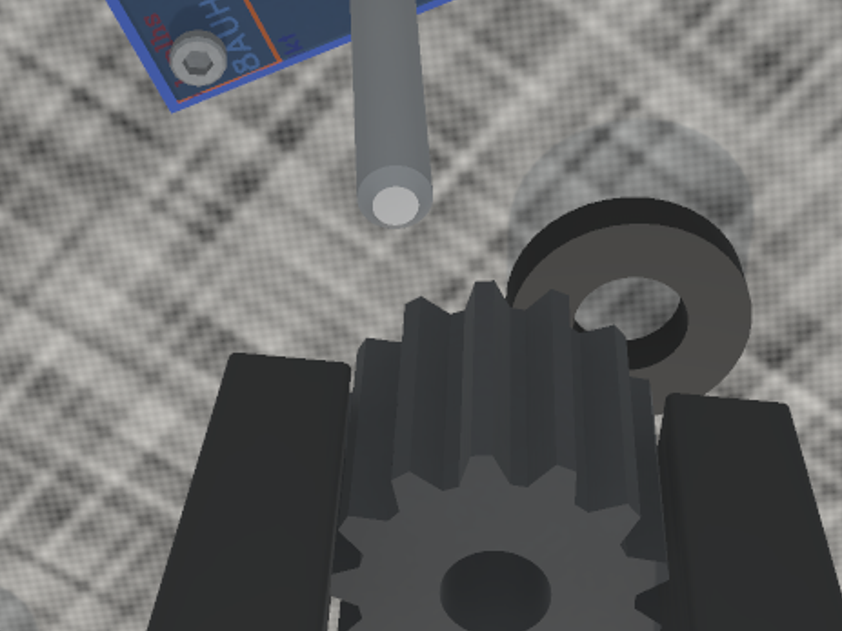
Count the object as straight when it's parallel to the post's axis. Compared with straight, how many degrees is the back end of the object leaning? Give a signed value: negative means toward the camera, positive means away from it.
-2°
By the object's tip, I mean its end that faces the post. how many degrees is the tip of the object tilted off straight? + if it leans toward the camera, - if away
-2°
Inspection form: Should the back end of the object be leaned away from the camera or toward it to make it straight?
The back end should be leaned 2° away from the camera.
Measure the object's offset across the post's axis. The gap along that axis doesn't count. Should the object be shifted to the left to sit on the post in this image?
Yes
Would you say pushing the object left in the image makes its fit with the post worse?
No
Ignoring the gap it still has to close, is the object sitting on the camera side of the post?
Yes
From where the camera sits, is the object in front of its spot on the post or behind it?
in front
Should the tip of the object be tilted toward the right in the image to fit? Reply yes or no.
no
